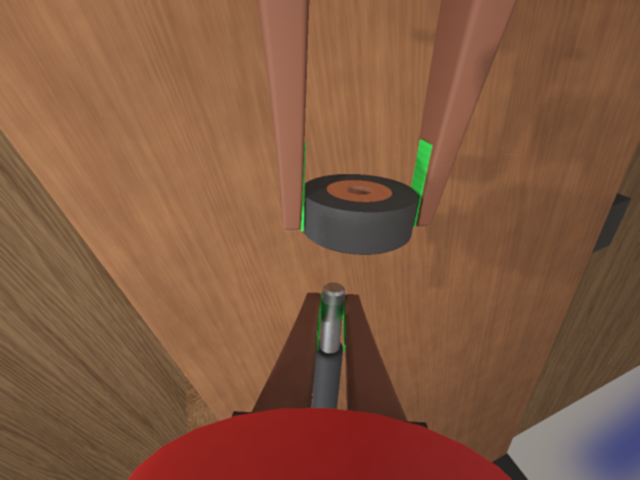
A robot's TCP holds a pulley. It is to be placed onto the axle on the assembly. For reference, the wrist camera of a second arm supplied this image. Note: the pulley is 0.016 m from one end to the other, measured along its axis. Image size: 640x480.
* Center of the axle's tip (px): [334, 287]
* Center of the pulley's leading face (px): [355, 228]
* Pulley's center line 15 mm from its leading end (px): [359, 192]
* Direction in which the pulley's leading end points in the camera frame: [-0.03, 0.89, 0.46]
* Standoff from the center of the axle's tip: 27.5 mm
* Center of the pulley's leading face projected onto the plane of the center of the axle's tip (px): [349, 286]
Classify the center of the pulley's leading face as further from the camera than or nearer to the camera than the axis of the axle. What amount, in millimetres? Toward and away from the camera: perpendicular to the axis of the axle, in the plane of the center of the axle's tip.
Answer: Further, 1.8 mm
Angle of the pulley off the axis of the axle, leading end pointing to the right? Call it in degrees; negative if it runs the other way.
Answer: 1
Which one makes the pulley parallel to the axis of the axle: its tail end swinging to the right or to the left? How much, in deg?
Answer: Right, 1°
